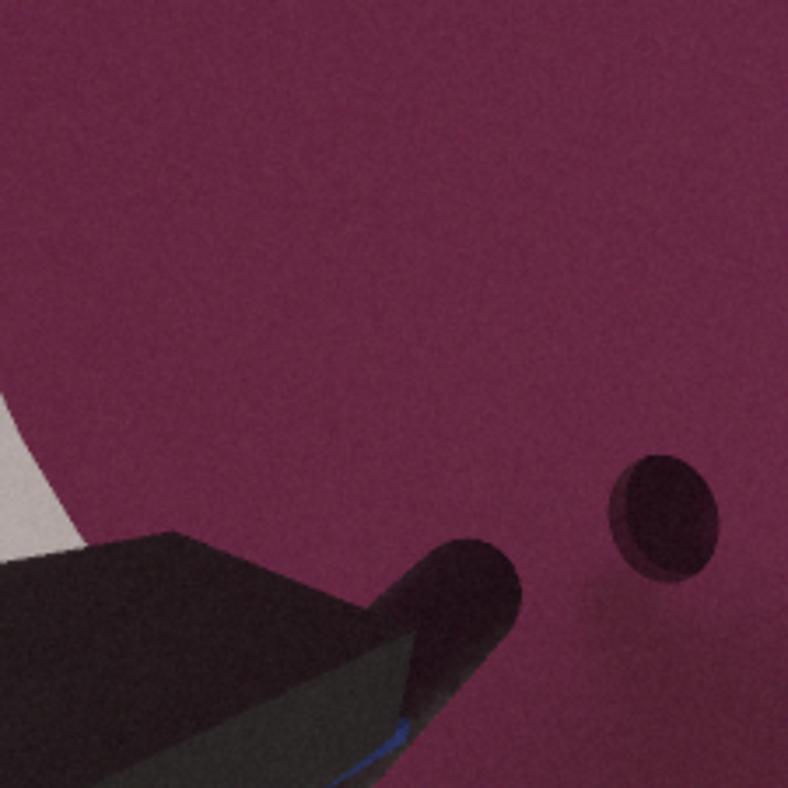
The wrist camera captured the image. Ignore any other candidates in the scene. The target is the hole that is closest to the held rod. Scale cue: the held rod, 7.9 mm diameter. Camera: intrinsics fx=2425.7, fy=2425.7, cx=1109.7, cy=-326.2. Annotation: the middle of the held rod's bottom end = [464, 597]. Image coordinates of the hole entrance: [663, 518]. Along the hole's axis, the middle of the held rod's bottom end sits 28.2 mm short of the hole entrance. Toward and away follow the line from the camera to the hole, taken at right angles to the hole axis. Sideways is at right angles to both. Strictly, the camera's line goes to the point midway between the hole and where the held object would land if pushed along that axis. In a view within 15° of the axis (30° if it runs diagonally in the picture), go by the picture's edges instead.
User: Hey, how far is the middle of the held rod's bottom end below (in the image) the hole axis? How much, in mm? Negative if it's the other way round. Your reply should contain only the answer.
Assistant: -2.0
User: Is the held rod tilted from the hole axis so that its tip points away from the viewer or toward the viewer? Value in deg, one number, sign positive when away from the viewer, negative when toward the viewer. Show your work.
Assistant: If it were straight, the held rod would be seen about 39° from end-on
It's seen about 18° from end-on
Its tail end leans 39 - 18 = 21° toward the viewer, so its tip points away from the viewer
Final answer: 21
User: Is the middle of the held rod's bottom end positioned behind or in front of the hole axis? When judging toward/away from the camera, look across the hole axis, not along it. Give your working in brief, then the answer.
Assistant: Tip at [464, 597], hole at [663, 518]
Gap along the axis ≈ 28.2 mm
Pushed straight in, it lands at [671, 485]
Its miss has a component of 21.5 px toward the viewer
Scale that way ≈ 10.8 px/mm
Offset = 21.5 / 10.8 = 2.0 mm
Final answer: In front
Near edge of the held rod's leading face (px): [514, 567]
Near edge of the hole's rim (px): [711, 491]
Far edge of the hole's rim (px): [615, 545]
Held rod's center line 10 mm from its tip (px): [427, 634]
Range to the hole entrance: 21.0 cm
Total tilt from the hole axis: 22 deg
